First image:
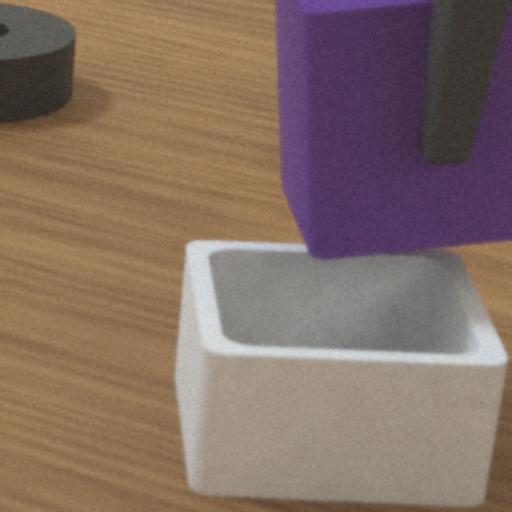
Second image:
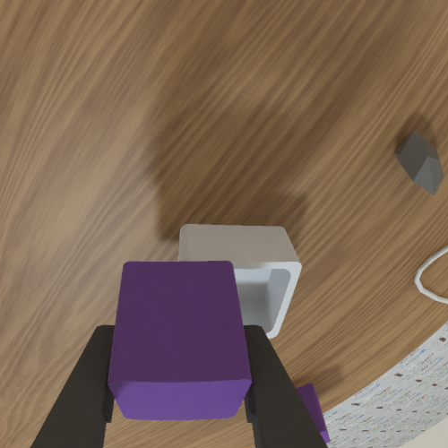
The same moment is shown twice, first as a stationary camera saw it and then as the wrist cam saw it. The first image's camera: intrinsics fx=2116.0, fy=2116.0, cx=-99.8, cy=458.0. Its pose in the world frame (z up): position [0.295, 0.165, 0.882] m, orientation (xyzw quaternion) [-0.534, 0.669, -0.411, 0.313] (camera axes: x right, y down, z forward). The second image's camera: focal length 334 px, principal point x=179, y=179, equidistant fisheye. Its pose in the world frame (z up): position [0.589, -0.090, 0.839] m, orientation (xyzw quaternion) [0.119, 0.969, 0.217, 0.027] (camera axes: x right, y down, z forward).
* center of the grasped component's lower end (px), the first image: x=401, y=208
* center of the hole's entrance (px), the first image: x=338, y=298
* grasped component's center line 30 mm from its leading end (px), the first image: x=400, y=42
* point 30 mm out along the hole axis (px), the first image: x=359, y=126
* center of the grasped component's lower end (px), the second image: x=178, y=295
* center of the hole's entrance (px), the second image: x=235, y=305
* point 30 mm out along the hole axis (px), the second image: x=245, y=364
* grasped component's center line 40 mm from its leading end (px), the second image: x=179, y=397
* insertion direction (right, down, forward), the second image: [0.00, -0.43, 0.90]
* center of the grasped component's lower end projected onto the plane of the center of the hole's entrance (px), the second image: x=178, y=281
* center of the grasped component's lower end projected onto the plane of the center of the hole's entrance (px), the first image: x=396, y=247

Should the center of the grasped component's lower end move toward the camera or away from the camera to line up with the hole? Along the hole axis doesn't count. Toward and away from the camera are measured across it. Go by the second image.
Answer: away

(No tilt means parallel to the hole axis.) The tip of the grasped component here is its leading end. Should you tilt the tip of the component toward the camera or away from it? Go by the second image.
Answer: away

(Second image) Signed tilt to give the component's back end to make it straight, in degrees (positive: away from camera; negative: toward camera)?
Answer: -8°

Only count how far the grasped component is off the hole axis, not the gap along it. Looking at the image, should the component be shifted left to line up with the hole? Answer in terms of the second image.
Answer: No

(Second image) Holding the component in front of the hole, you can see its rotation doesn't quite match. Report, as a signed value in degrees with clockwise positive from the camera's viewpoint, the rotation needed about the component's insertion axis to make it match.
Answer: +3 degrees

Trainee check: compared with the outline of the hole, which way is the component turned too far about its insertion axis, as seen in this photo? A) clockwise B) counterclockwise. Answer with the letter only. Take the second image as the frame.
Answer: B

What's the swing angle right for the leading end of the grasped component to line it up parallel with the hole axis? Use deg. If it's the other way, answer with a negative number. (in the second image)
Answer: 0

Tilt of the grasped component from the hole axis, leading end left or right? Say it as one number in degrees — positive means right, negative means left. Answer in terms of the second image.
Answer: 0

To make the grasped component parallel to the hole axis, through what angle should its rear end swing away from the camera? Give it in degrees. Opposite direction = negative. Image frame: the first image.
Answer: +3

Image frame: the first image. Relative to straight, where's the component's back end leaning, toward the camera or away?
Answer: It's leaning toward the camera.

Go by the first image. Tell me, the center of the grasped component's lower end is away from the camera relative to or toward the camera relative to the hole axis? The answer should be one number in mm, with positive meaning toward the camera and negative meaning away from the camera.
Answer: -26.3

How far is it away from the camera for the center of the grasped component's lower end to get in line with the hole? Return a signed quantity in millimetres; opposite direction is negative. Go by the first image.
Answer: -26.3
